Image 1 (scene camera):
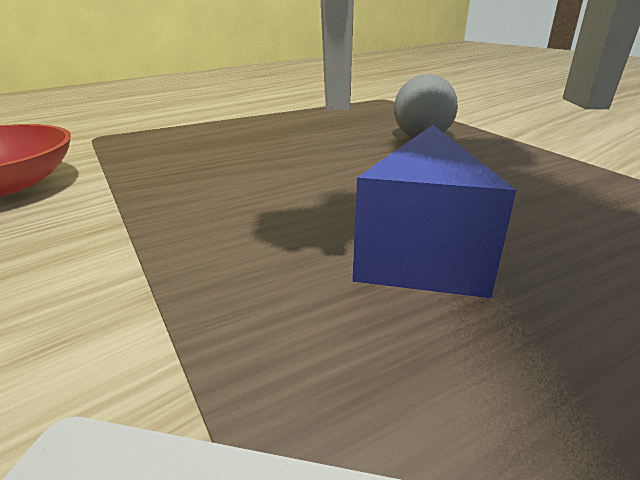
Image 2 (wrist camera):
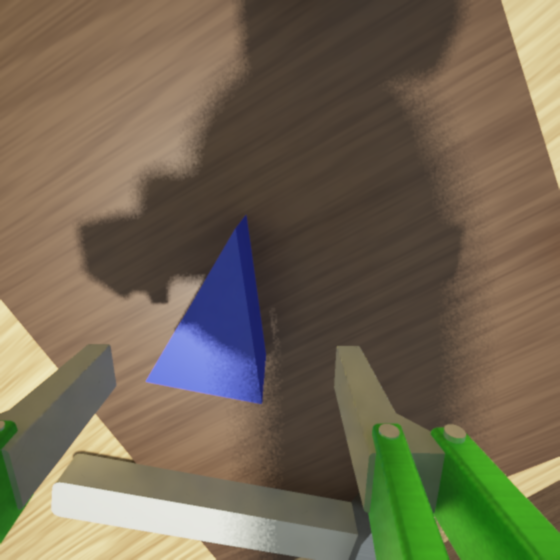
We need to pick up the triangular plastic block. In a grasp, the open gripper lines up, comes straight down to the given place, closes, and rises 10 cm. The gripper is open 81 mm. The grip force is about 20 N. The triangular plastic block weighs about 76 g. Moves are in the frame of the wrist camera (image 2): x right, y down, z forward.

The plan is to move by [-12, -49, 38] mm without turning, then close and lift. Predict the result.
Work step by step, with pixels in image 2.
Open fingertips: [126, 241] and [297, 243]
Their height above the table: 13 mm
Way in: clear.
The fingers overlap it by 31 mm from their tips.
Width at the pads: 13 mm
Once gripped, the pads press on it about 20° from head-on.
Weight: about 76 g
Center of mass: [222, 322], 37 mm horizontally from the middle of where it's gripped
The pads can hold that.
Answer: It's held firmly, and lifts cleanly.
